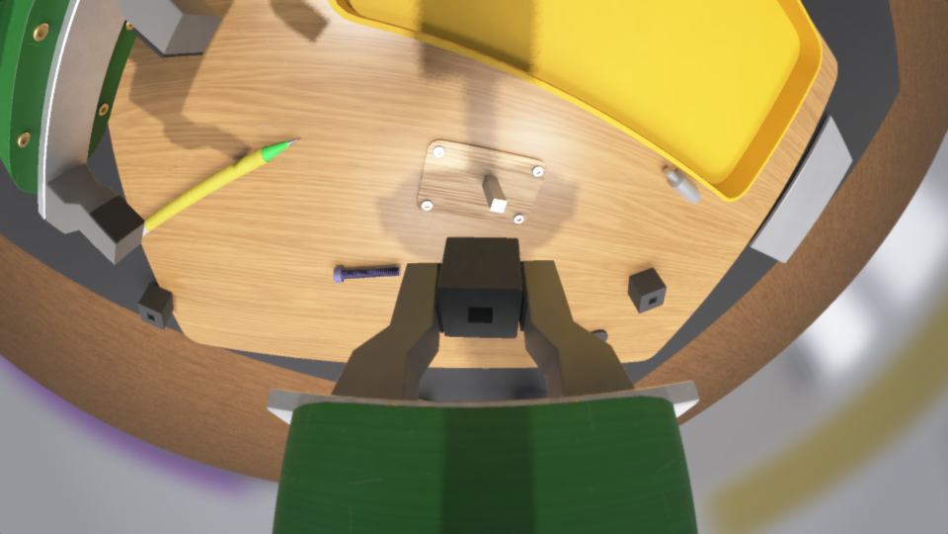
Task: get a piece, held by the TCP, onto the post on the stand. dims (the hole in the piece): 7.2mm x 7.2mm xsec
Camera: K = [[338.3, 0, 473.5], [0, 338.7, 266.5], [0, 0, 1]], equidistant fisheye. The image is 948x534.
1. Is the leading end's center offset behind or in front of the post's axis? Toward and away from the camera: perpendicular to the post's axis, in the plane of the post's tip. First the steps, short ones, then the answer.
Leading end at [482, 263], post at [498, 205]
Gap along the axis ≈ 45.3 mm
Pushed straight on, it lands at [465, 194]
Its miss has a component of 21.1 px toward the viewer
Scale that way ≈ 1.9 px/mm
Offset = 21.1 / 1.9 = 11.1 mm
=> In front
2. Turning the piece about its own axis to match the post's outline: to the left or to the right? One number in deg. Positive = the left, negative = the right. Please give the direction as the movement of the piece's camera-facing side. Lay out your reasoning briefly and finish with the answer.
Across its leading end, its midline runs from [448, 263] to [516, 264]
Matched to the post, that would run from [449, 255] to [514, 271]
So it's rolled about 17° to the left
=> -17
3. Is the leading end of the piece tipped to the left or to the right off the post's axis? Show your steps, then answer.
Leading end at [482, 263]
20 mm back along its center line: [480, 310]
If it were straight, that would be at [493, 309]
The difference has a component of 13.3 px to the left
At about 3.47 px/mm, that's 13.3 / 3.47 = 3.8 mm
Its rear end leans asin(3.8 / 20) = 11° that way, so its leading end points to the right
=> Right
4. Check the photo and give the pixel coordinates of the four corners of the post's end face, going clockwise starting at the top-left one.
[494, 199], [507, 201], [502, 212], [490, 210]
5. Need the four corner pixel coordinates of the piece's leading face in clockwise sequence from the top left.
[445, 236], [519, 237], [514, 287], [451, 286]
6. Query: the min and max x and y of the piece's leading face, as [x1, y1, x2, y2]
[445, 236, 519, 287]
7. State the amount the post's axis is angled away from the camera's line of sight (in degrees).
35
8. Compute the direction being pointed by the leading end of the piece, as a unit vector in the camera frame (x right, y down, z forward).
[0.05, -0.68, 0.73]
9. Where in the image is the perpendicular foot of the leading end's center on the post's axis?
[524, 275]
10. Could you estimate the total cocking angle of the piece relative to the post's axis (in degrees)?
11
